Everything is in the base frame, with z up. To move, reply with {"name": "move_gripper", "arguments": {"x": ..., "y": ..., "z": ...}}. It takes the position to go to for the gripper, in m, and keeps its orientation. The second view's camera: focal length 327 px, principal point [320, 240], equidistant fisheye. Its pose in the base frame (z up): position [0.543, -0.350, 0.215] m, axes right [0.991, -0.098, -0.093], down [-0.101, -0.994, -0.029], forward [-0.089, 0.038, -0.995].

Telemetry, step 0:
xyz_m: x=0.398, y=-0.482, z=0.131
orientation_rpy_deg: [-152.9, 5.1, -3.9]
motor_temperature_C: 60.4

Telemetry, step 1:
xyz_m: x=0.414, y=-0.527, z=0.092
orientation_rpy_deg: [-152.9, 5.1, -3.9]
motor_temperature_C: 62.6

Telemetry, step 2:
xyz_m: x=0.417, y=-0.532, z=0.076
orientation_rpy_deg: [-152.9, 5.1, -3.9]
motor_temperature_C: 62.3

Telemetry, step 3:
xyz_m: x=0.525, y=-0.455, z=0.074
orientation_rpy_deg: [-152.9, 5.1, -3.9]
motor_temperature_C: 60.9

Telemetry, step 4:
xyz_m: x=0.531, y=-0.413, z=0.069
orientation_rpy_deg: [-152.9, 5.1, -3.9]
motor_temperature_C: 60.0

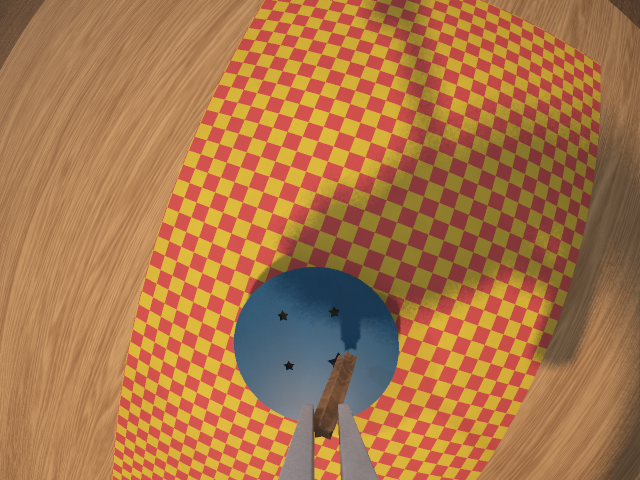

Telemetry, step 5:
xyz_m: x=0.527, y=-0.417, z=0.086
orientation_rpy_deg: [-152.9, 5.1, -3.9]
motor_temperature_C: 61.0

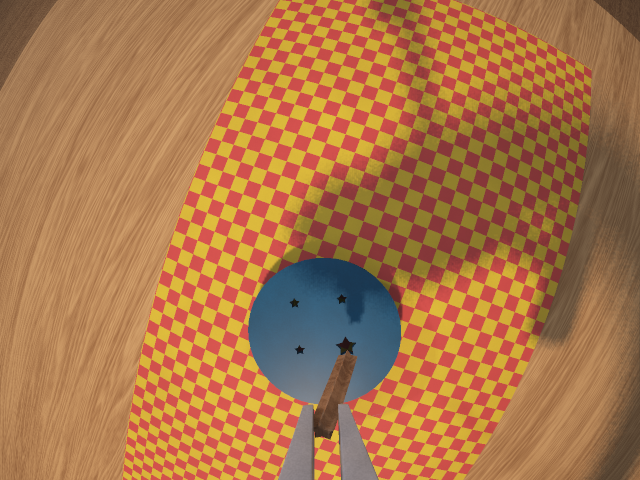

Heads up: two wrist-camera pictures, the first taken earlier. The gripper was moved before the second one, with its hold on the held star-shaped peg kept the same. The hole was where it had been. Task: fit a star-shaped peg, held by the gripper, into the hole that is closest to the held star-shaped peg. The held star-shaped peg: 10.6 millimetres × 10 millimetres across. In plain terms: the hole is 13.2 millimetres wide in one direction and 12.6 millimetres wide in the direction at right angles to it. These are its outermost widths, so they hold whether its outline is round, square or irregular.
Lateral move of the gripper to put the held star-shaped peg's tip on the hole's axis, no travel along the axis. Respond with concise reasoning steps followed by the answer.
Now at x=0.527, y=-0.417, z=0.086
Move by x=-0.002, y=-0.002, z=0.000
x: 0.527 - 0.002 = 0.525
y: -0.417 - 0.002 = -0.419
z: 0.086 + 0.000 = 0.086
=> {"name": "move_gripper", "arguments": {"x": 0.525, "y": -0.419, "z": 0.086}}
